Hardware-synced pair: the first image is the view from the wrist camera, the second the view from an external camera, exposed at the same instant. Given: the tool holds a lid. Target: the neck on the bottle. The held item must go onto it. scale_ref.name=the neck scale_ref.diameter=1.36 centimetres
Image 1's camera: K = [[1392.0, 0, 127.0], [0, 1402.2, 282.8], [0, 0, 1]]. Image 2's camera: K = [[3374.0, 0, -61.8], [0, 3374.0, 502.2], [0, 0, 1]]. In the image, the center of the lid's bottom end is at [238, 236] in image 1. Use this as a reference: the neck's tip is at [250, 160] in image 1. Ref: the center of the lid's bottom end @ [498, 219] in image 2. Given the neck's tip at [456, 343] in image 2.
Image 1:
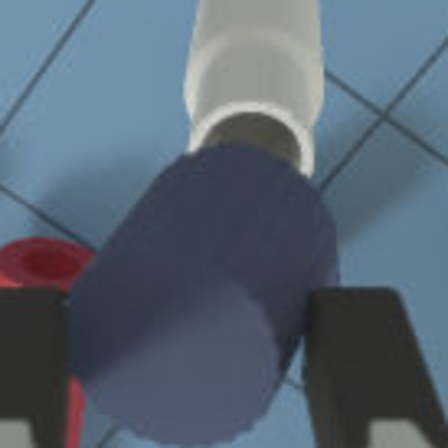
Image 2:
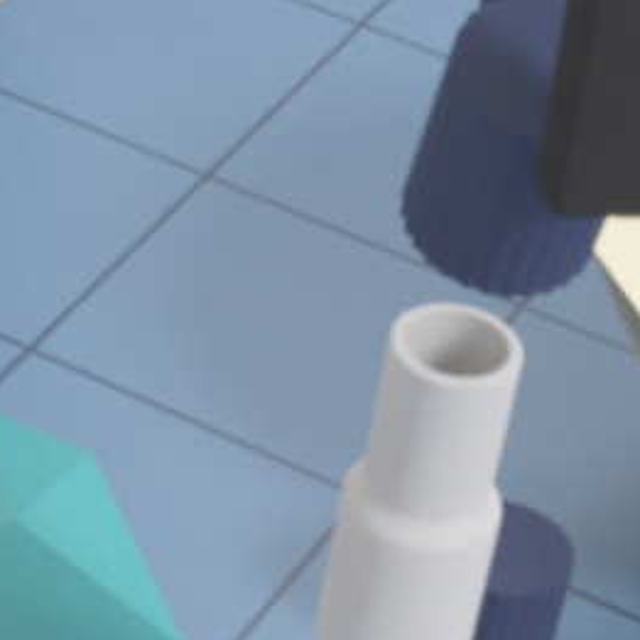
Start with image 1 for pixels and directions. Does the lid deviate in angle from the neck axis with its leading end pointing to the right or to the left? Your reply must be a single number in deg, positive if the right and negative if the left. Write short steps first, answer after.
Leading end at [238, 236]
20 mm back along its center line: [175, 338]
If it were straight, that would be at [231, 339]
The difference has a component of 56.5 px to the left
At about 11.71 px/mm, that's 56.5 / 11.71 = 4.8 mm
Its back end leans asin(4.8 / 20) = 14° that way, so its leading end points to the right
=> 14
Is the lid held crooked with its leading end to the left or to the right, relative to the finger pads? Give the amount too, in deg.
Right, 20 degrees
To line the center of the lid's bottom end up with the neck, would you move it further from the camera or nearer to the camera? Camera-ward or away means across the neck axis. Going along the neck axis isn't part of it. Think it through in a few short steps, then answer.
Image 1: leading end at [238, 236], neck at [250, 160]
Image 2: leading end at [498, 219], neck at [456, 343]
Let g be the gap along the axis, d the offset away from image 1's camera, and s the offset to the right in image 1
s ≈ -0.8 mm
In image 1 it looks 7.4 mm out along the axis: 0.39 g + 0.92 d + 0.01 s = 7.4
In image 2 it looks 12.8 mm out along the axis: 0.8 g + 0.17 d + 0.58 s = 12.8
Solving: g = 16.3 mm, d = 1.1 mm
=> Nearer
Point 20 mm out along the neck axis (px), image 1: [245, 242]
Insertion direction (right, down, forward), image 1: [0.10, -0.47, 0.88]
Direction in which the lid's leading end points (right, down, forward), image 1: [0.34, -0.46, 0.82]
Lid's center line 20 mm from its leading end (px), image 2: [550, 84]
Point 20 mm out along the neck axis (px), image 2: [492, 184]
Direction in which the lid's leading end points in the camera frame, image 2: [-0.11, 0.57, 0.82]
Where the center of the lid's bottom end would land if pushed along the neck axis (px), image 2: [469, 348]
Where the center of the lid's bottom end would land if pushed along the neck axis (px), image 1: [242, 169]
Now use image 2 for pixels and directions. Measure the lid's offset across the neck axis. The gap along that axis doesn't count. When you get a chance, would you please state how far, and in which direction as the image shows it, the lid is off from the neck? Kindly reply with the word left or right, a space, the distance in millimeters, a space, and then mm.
right 1.3 mm
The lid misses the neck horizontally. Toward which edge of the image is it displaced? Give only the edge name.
right
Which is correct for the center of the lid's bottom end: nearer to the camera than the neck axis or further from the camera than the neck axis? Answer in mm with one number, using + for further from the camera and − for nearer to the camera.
-0.4
